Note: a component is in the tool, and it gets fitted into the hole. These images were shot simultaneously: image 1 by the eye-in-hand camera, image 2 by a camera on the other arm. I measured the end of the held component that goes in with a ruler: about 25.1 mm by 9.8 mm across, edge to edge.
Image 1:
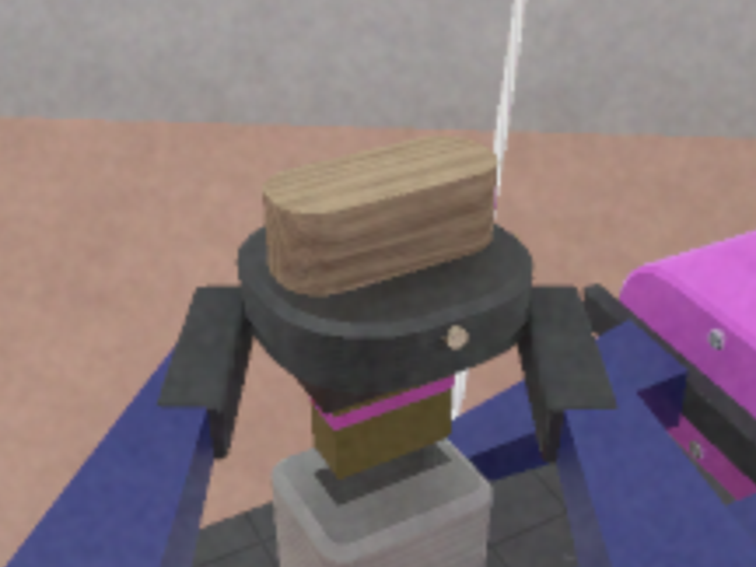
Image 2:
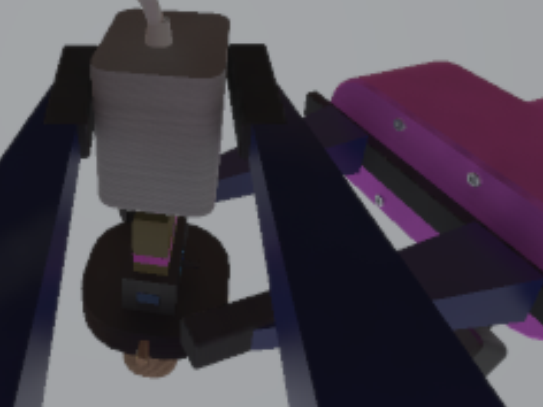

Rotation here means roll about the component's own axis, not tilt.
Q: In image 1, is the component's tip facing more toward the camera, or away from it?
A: away

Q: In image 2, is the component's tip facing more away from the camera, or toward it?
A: toward

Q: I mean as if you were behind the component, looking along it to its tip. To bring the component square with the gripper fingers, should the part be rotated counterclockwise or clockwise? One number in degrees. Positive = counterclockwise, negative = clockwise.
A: -30

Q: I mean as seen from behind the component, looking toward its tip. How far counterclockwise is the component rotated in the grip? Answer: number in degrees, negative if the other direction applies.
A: 30
